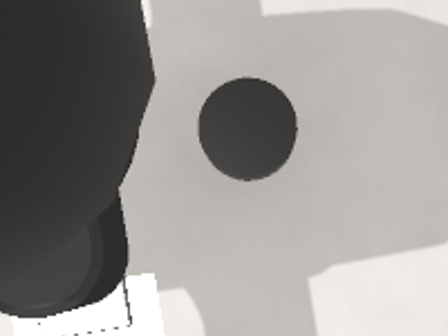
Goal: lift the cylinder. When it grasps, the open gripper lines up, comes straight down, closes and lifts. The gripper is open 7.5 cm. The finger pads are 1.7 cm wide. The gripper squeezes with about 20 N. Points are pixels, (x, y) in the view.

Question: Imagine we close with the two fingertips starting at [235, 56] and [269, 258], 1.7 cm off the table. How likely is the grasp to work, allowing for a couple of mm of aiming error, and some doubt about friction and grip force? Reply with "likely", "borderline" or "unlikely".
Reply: likely
